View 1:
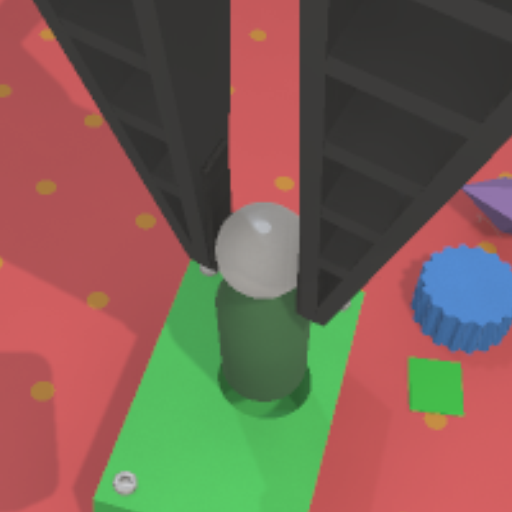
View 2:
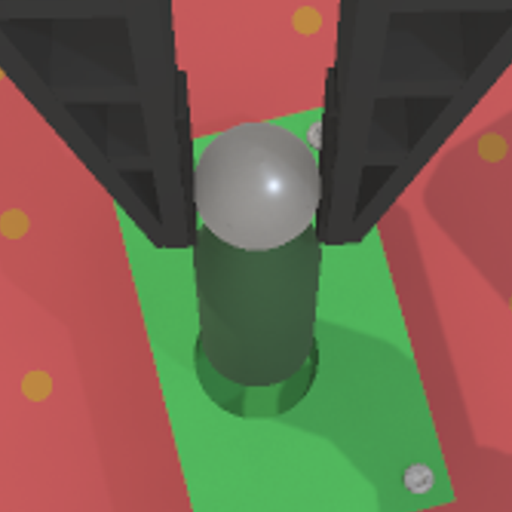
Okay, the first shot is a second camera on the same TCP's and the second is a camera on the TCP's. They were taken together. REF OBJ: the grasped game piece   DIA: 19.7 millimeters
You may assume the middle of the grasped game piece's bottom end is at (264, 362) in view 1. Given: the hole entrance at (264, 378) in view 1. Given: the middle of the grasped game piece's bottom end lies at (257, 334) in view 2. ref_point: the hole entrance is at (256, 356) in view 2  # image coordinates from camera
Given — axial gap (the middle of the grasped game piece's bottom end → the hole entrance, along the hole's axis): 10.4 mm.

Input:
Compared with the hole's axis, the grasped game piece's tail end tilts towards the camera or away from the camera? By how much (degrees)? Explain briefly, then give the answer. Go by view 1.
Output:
If it were straight, the grasped game piece would be seen about 35° from end-on
It's seen about 21° from end-on
Its tail end leans 35 - 21 = 14° towards the camera, so its bottom points away from the camera
Answer: towards, 14°

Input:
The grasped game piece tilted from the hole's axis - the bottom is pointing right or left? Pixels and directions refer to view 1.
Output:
right

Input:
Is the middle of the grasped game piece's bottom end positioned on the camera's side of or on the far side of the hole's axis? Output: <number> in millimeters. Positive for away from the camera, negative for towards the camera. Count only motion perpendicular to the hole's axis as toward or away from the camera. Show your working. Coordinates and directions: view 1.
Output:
Bottom at (264, 362), hole at (264, 378)
Gap along the axis ≈ 10.4 mm
Pushed straight in, it lands at (260, 386)
Its miss has a component of 9.2 px towards the camera
Scale that way ≈ 3.45 px/mm
Offset = 9.2 / 3.45 = 2.7 mm
Answer: -2.7

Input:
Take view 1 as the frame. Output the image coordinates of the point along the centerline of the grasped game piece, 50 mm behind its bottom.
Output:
(263, 266)

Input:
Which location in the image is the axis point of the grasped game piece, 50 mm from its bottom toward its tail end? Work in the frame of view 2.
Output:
(257, 207)

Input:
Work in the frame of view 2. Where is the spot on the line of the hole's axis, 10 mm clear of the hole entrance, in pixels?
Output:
(258, 350)

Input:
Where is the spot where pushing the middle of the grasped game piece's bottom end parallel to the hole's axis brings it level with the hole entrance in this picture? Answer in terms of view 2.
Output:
(255, 341)
